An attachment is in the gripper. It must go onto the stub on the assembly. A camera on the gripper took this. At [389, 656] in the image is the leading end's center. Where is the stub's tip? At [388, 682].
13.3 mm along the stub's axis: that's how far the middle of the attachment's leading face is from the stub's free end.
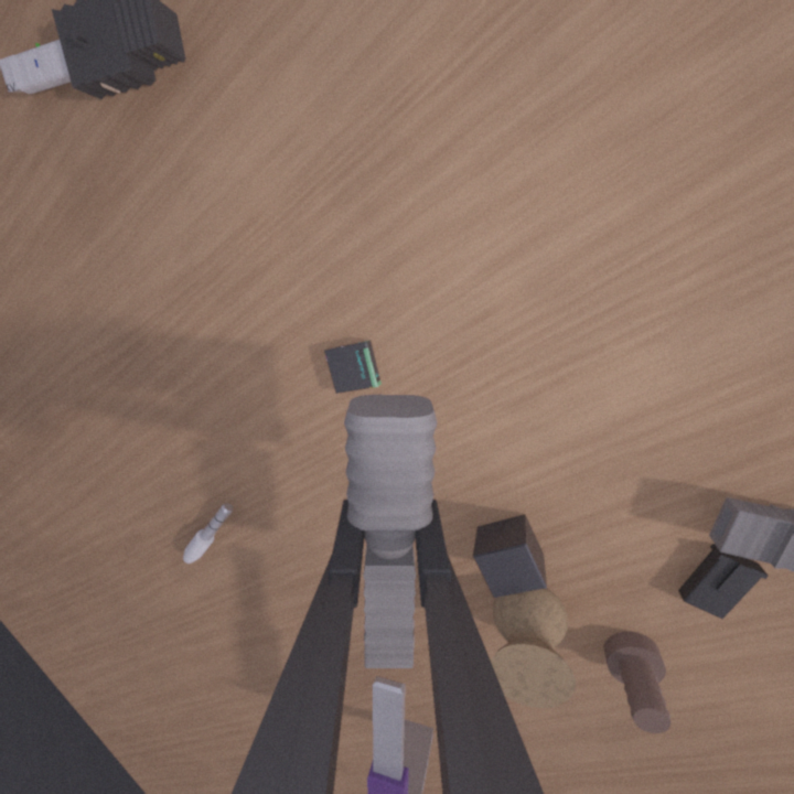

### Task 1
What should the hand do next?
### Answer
Turn the attachment 17° clockwise, as seen from its back end. Then slide it straight on.
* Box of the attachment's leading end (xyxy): [364, 644, 413, 669]
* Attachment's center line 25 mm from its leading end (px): [389, 602]
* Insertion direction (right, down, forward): [-0.01, 0.95, 0.32]
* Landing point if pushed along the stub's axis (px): [388, 682]
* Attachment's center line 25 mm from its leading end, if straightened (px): [389, 602]
